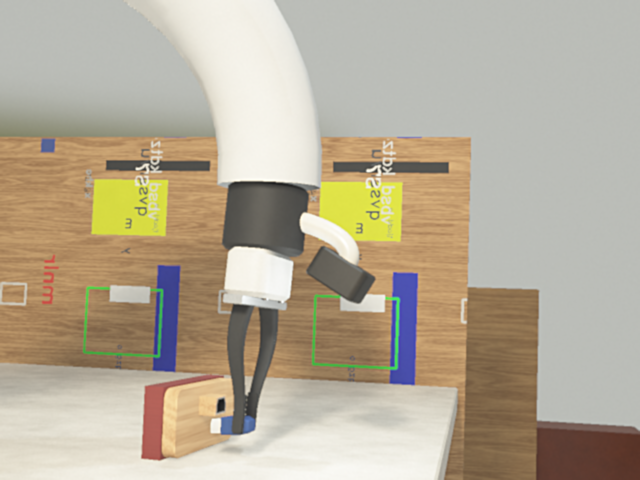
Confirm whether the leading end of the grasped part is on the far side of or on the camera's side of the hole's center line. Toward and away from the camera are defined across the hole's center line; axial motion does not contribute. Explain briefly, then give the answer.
Tip at (215, 425), hole at (220, 405)
Gap along the axis ≈ 3.6 mm
Pushed straight in, it lands at (210, 424)
Its miss has a component of 8.1 px towards the camera
Scale that way ≈ 0.55 px/mm
Offset = 8.1 / 0.55 = 14.7 mm
=> camera's side
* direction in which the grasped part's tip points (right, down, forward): [-0.95, 0.06, 0.32]
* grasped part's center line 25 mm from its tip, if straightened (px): (247, 427)
